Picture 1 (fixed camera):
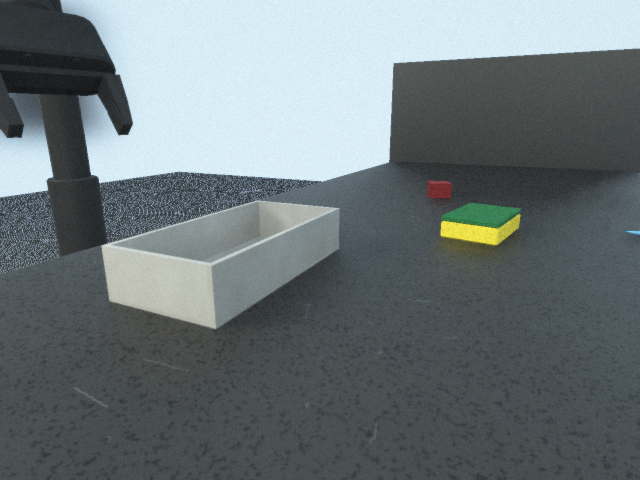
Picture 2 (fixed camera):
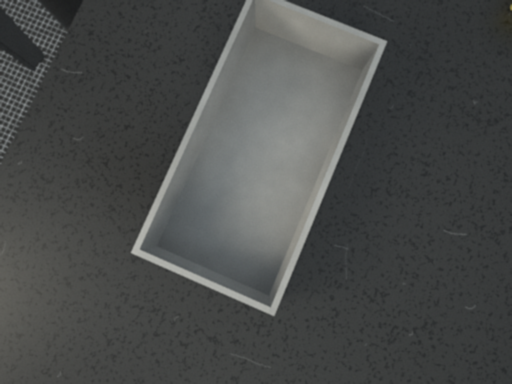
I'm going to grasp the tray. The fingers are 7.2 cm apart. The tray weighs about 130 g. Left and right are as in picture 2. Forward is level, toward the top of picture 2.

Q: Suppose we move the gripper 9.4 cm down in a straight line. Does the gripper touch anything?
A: No
